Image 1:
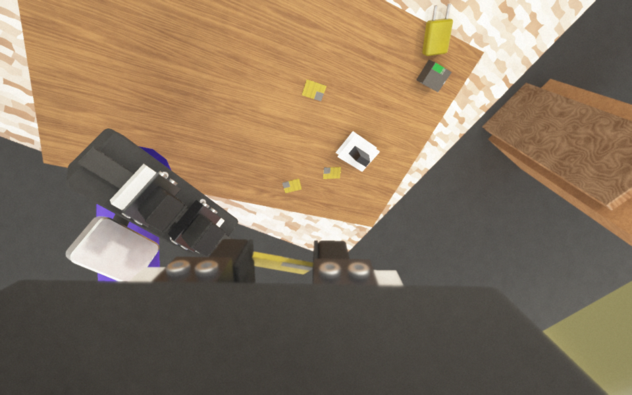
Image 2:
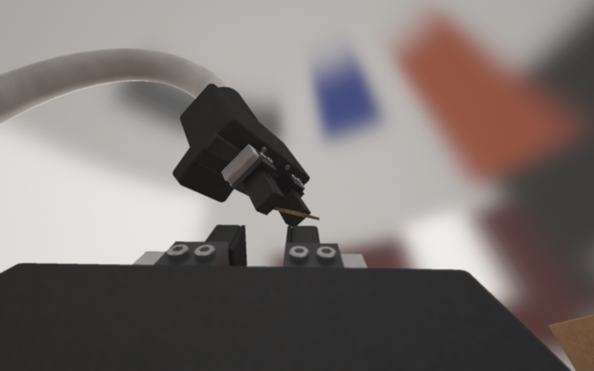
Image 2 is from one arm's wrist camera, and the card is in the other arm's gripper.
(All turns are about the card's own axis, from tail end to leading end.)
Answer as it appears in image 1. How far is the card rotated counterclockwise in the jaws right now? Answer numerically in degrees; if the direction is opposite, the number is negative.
-8
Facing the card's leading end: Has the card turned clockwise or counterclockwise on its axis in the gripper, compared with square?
Counterclockwise
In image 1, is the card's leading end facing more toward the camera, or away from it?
Away
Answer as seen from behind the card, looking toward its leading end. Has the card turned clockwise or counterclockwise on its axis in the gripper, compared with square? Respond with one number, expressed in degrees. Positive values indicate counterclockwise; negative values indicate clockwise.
-8
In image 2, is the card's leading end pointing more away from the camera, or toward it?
Toward
